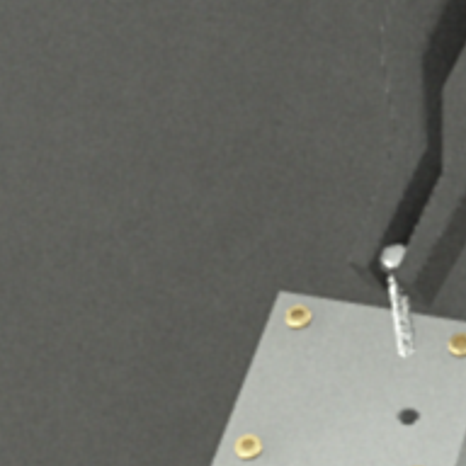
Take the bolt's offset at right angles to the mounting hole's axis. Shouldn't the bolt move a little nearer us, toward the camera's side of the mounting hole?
Yes
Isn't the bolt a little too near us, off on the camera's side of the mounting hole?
No
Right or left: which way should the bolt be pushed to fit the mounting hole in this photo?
It should be pushed to the left.
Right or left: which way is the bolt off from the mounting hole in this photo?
It's off to the right.
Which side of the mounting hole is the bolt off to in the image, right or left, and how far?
Right, 1.6 mm
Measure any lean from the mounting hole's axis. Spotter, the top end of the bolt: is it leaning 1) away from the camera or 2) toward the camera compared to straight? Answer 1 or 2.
1
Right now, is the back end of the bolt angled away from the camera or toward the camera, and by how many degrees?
Away from the camera, 8 degrees
